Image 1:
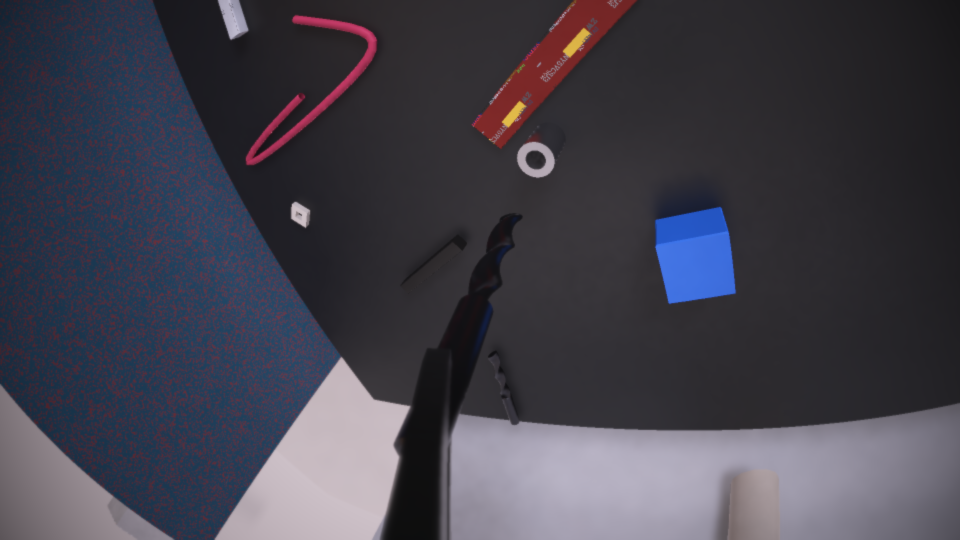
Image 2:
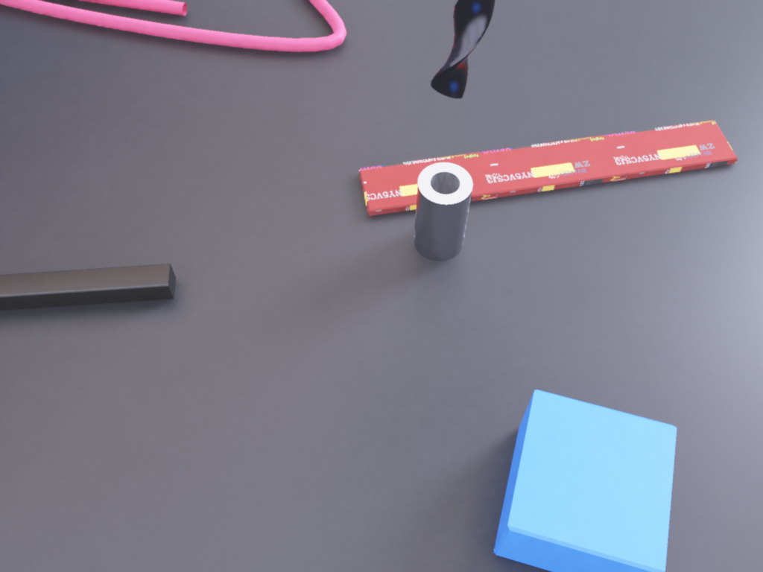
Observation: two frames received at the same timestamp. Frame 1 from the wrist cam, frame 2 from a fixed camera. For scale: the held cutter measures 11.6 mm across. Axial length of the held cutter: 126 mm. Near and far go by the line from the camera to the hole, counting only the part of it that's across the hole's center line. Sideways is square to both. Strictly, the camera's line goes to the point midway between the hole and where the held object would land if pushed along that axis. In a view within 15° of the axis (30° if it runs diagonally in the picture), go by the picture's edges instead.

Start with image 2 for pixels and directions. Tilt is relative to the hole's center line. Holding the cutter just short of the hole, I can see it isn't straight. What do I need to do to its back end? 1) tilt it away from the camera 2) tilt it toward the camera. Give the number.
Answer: 2

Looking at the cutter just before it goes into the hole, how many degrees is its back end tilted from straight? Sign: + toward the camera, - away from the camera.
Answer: -2°

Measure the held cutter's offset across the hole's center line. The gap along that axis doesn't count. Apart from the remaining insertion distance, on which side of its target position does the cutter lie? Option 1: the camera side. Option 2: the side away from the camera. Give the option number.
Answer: 1

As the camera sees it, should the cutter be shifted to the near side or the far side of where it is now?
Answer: the far side
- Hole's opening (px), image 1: (535, 160)
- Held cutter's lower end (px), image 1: (510, 218)
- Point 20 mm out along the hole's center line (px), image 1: (526, 174)
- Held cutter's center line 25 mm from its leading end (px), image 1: (501, 243)
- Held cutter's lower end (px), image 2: (446, 90)
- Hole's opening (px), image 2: (445, 182)
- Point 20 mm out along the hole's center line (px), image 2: (449, 147)
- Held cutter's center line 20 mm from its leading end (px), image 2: (463, 41)
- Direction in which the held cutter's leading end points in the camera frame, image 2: [-0.19, 0.55, 0.82]
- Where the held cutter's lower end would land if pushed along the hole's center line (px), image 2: (435, 195)
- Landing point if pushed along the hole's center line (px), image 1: (537, 172)
